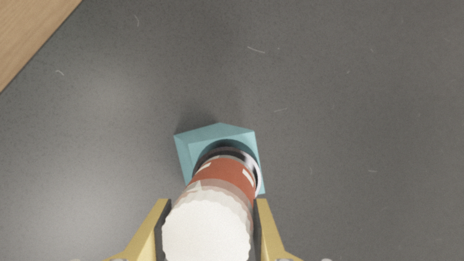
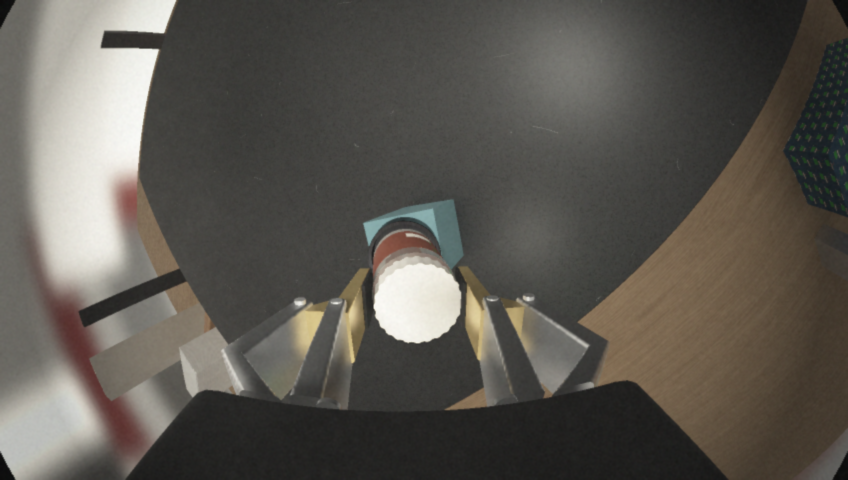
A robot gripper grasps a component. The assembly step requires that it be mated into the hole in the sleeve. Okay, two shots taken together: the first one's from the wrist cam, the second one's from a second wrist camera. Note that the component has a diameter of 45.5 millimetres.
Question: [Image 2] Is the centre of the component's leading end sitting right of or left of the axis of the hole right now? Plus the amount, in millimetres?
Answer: 0.6 mm right
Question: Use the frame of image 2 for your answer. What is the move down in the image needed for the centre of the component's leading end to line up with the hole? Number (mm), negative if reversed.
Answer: 0.0
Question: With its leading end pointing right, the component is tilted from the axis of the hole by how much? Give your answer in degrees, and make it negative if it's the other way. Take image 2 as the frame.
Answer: -6
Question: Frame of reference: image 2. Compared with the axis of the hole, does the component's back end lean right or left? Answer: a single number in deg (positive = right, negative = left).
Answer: 6
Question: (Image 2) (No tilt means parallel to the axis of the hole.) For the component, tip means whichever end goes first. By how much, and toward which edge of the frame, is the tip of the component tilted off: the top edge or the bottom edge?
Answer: 3° toward the top edge
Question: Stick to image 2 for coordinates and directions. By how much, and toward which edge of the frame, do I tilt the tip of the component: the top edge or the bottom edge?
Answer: 3° toward the bottom edge
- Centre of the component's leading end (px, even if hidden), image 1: (225, 183)
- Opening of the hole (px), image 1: (226, 180)
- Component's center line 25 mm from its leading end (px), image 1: (220, 197)
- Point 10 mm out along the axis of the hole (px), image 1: (226, 186)
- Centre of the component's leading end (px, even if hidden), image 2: (405, 259)
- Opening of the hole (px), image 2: (404, 257)
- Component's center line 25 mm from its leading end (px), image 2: (408, 270)
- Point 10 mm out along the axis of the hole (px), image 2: (404, 261)
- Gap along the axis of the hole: 5.0 mm
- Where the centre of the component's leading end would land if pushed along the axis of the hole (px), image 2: (405, 257)
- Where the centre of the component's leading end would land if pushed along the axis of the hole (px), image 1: (225, 180)
